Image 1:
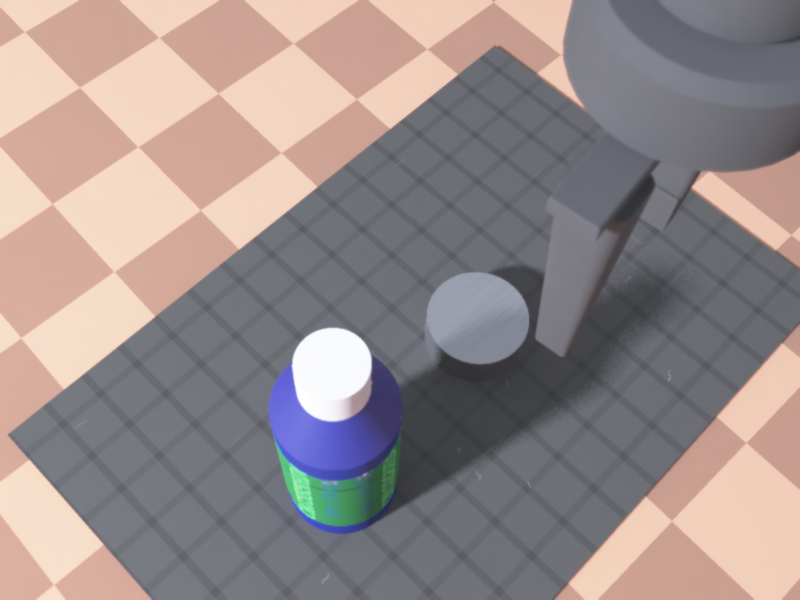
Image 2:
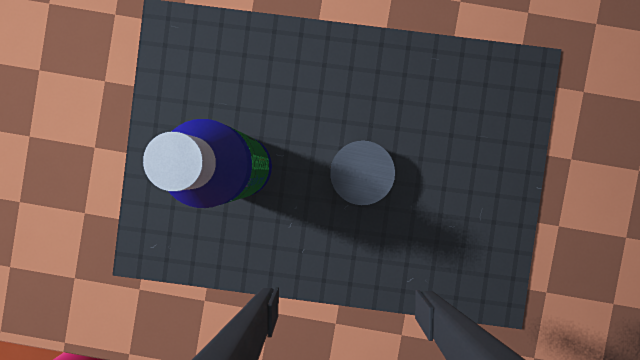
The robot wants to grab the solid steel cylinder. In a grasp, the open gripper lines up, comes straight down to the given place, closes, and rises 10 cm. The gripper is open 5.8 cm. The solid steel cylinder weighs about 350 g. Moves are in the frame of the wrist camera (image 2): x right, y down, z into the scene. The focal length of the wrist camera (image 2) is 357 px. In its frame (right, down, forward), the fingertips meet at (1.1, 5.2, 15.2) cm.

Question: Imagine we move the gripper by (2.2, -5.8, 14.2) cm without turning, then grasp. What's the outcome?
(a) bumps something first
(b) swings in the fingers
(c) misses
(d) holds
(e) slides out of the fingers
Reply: d

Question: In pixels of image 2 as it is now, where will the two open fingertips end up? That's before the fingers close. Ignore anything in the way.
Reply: (325, 172) and (395, 173)

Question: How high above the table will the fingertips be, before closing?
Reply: 1.0 cm
